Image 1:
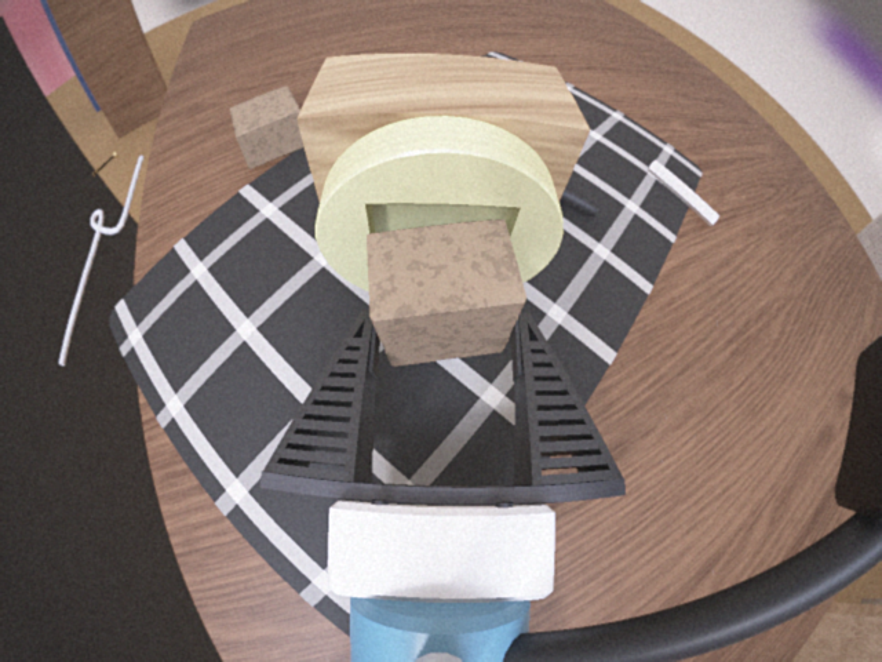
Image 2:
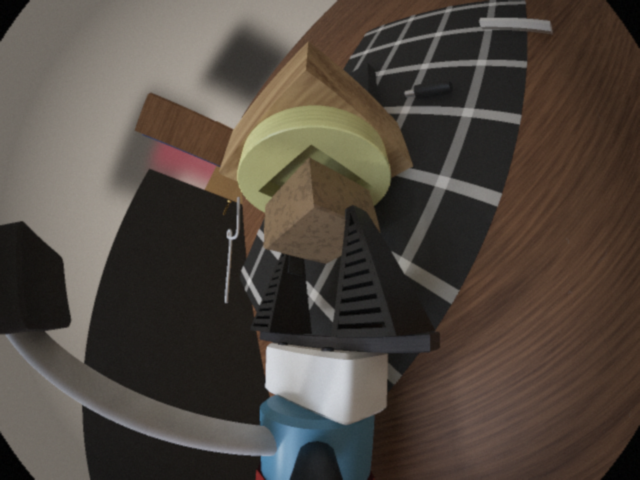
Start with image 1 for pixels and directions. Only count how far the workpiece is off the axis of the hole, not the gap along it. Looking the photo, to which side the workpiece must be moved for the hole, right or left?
Right
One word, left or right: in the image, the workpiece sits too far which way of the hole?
left
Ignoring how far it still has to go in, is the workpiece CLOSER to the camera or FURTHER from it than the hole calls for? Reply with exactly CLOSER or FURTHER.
FURTHER
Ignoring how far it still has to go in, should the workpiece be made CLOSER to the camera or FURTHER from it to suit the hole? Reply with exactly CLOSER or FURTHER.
CLOSER
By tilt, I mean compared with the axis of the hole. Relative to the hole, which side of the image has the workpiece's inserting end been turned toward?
Left
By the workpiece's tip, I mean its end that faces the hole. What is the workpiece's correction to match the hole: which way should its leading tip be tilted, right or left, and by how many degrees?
Right, 7 degrees
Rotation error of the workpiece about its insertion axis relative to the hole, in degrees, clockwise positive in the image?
-4
